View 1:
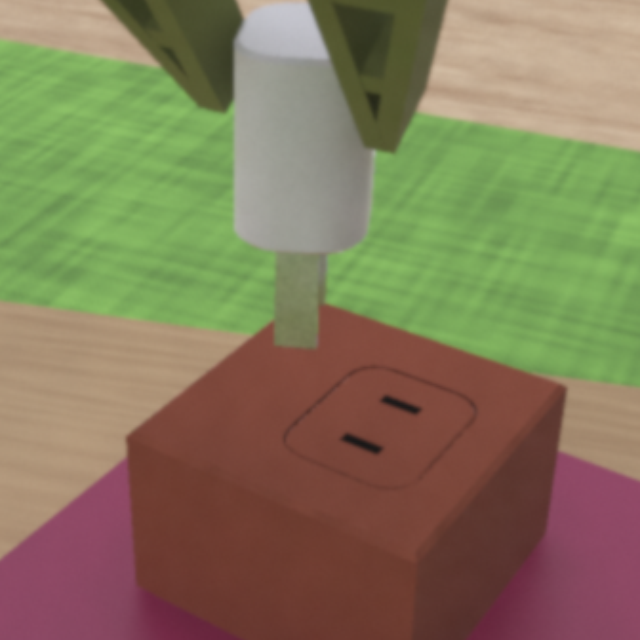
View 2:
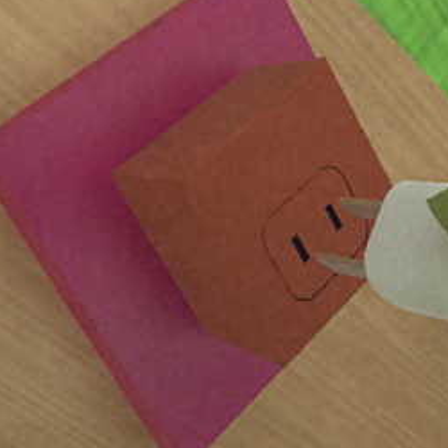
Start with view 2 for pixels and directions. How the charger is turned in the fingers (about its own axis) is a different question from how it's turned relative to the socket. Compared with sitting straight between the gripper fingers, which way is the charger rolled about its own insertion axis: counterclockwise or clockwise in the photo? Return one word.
counterclockwise
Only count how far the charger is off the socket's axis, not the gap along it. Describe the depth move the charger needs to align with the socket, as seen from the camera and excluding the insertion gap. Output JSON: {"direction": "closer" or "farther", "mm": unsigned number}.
{"direction": "farther", "mm": 13.8}
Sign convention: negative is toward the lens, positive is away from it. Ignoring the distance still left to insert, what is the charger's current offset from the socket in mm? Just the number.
-13.8
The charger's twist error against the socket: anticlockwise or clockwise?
The twist error is anticlockwise.
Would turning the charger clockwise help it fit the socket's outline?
Yes.
